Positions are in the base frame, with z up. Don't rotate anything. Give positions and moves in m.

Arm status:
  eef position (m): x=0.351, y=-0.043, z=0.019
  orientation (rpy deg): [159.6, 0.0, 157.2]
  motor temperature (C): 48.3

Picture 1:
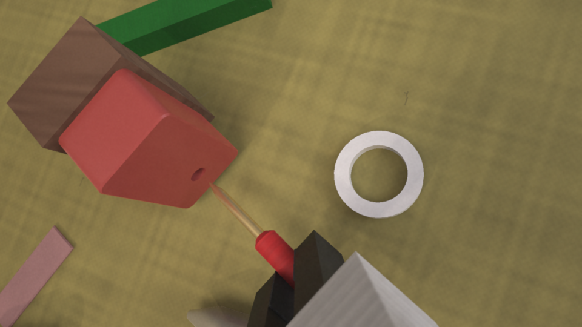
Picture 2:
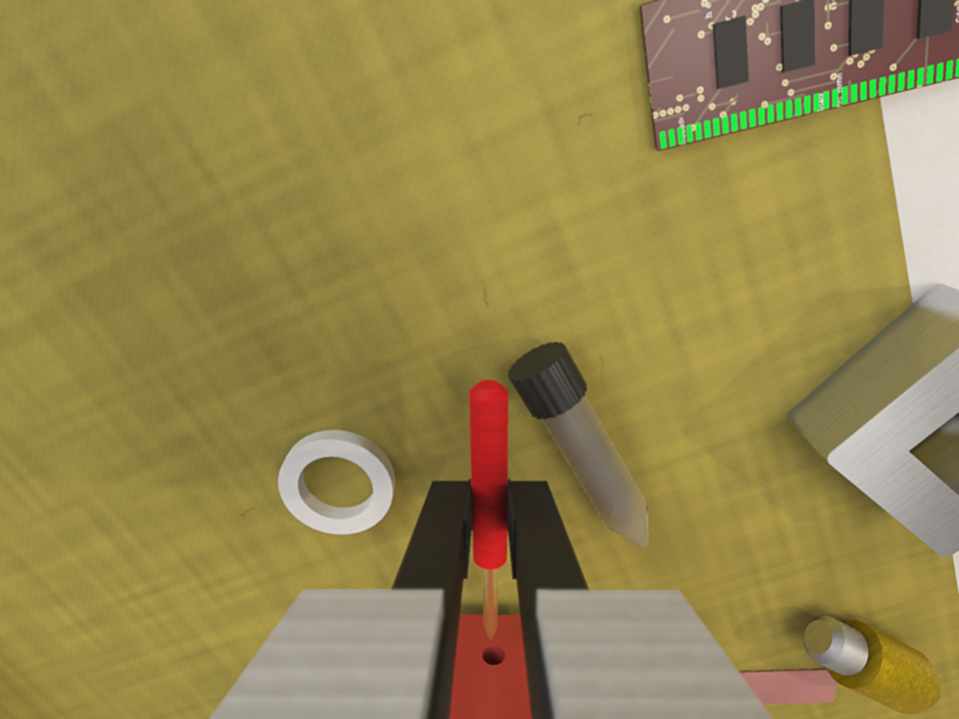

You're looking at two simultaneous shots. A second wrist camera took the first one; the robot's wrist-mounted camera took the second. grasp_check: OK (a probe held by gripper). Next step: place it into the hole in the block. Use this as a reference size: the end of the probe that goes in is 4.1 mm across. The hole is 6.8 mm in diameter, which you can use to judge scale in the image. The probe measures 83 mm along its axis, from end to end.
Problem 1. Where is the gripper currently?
x=0.351, y=-0.043, z=0.019
